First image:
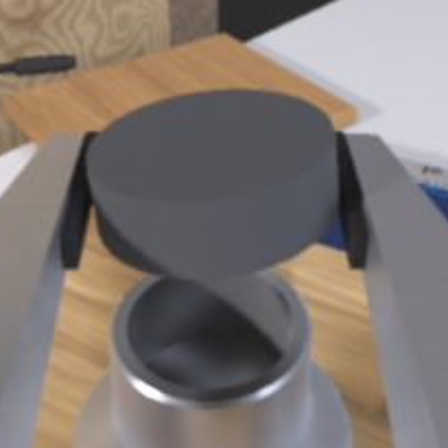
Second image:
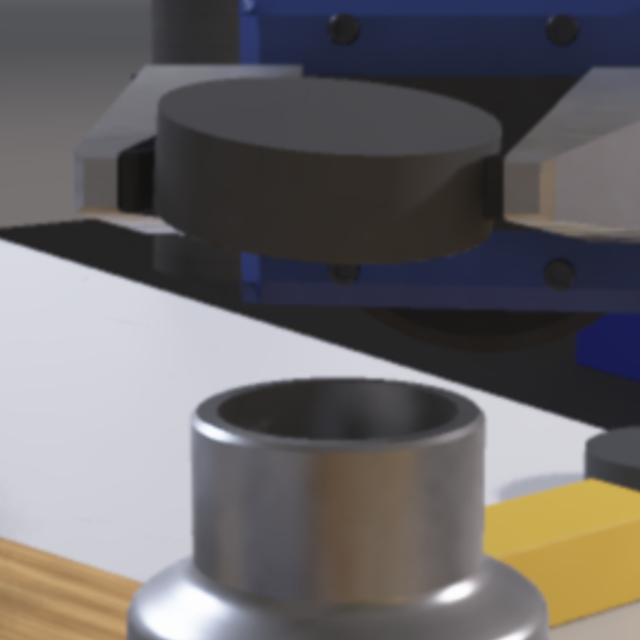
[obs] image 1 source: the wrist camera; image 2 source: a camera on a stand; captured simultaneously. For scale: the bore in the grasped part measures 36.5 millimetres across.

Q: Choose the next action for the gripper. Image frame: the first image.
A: Swing the grasped part's tail end 5° to the right and 5° nearer to the camera, pivoting on its leading end. Move the grasped part 2 mm to the left. Then slide it straight on.
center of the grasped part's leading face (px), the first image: [218, 205]
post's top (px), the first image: [210, 321]
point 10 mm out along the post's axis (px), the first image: [209, 274]
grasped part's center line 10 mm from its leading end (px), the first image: [211, 151]
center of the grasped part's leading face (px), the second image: [323, 216]
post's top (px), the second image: [338, 409]
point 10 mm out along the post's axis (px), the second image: [338, 328]
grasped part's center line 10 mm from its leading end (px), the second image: [328, 133]
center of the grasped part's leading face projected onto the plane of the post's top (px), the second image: [323, 409]
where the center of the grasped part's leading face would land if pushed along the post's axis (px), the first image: [220, 319]
